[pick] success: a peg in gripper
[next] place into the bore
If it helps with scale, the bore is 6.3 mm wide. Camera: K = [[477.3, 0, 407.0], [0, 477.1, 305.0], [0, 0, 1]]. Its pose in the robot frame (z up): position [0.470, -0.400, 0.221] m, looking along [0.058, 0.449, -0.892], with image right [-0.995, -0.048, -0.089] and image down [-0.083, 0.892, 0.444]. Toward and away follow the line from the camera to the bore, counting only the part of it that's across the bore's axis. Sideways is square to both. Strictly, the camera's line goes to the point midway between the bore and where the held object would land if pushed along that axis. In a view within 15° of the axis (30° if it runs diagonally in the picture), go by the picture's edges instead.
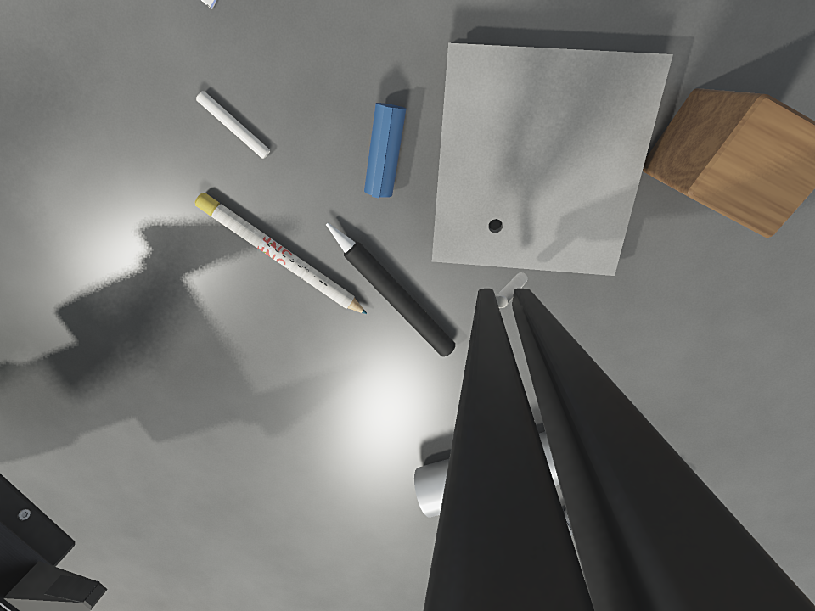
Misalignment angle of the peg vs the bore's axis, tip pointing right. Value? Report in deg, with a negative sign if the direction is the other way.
16
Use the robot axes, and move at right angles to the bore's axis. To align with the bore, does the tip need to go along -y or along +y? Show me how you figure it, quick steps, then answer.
Move right ≈ -4.6 mm, along [-0.92, -0.39, 0.00]
Move farther from the camera ≈ -22.3 mm, along [-0.39, 0.92, 0.00]
y: -4.6 × -0.39 + -22.3 × 0.92 = -18.7 mm
Answer: -y
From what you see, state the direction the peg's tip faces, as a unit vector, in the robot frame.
[-0.35, 0.11, -0.93]
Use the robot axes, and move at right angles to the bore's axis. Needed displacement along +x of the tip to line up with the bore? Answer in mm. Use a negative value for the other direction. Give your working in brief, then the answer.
Move right ≈ -4.6 mm, along [-0.92, -0.39, 0.00]
Move farther from the camera ≈ -22.3 mm, along [-0.39, 0.92, 0.00]
x: -4.6 × -0.92 + -22.3 × -0.39 = 12.9 mm
Answer: 12.9
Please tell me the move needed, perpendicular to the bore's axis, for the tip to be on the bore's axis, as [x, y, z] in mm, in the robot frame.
[12.8, -18.7, 0.0]
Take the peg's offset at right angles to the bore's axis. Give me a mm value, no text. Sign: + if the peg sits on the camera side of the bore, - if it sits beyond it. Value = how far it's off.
-22.3
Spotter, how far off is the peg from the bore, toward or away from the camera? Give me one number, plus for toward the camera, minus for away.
-22.3 mm
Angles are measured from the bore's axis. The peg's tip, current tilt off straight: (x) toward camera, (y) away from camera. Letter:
y
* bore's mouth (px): [495, 226]
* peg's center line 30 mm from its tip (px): [504, 297]
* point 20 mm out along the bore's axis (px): [499, 240]
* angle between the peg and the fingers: 30°
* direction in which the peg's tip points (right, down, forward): [0.42, -0.29, 0.86]
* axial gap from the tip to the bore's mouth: 12.5 mm
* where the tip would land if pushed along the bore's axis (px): [518, 267]
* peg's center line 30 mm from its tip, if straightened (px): [531, 309]
